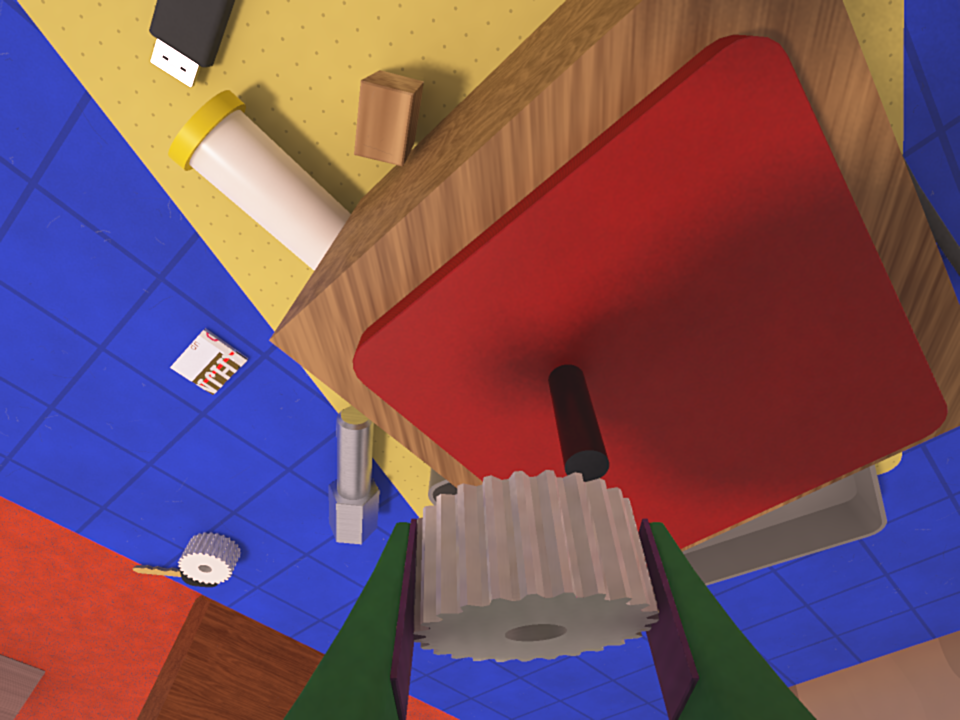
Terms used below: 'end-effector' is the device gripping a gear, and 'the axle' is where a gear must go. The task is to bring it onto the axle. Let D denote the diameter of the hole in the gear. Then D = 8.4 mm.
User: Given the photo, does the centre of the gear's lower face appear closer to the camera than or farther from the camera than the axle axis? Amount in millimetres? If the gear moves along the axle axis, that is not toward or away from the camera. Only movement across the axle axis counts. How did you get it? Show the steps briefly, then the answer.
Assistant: Leading end at [523, 524], axle at [587, 466]
Gap along the axis ≈ 15.6 mm
Pushed straight on, it lands at [517, 452]
Its miss has a component of 23.5 px closer to the camera
Scale that way ≈ 3.98 px/mm
Offset = 23.5 / 3.98 = 5.9 mm
Answer: closer, 5.9 mm
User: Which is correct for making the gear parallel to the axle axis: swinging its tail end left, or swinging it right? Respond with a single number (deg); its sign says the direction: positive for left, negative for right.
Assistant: 0
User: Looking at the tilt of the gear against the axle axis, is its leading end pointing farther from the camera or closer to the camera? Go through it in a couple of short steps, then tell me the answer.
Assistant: Leading end at [523, 524]
10 mm back along its center line: [531, 592]
If it were straight, that would be at [528, 583]
The difference has a component of 10.9 px farther from the camera
At about 4.25 px/mm, that's 10.9 / 4.25 = 2.6 mm
Its tail end leans asin(2.6 / 10) = 15° that way, so its leading end points closer to the camera
Answer: closer
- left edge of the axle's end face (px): [564, 469]
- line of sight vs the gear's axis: 66°
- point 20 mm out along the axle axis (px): [609, 563]
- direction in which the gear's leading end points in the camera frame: [-0.05, -0.74, 0.67]
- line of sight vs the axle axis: 47°
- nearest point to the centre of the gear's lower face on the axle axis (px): [604, 538]
